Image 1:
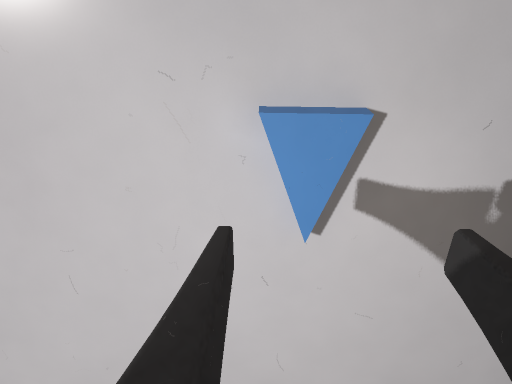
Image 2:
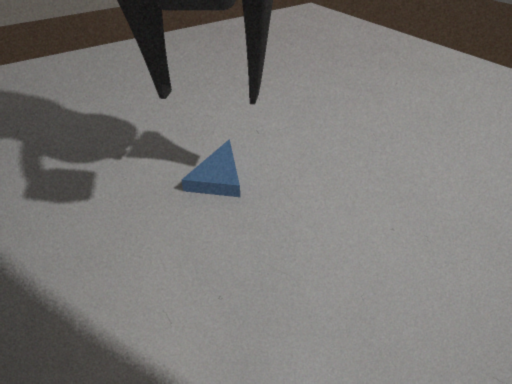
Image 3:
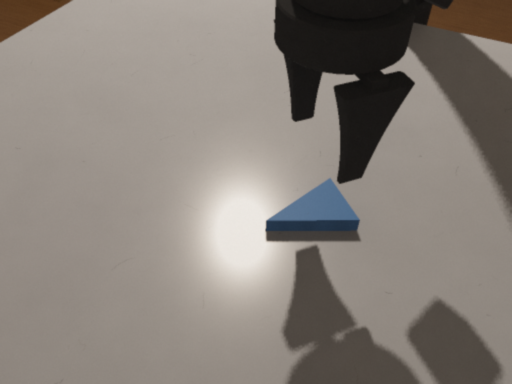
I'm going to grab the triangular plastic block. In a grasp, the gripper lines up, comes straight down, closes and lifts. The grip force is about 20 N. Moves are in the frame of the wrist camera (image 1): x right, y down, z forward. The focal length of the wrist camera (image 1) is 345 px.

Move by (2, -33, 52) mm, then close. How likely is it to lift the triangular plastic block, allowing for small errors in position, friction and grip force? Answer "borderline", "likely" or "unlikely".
unlikely

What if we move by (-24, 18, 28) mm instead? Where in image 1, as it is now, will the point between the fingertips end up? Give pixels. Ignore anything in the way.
(263, 282)

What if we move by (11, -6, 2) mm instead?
(373, 229)
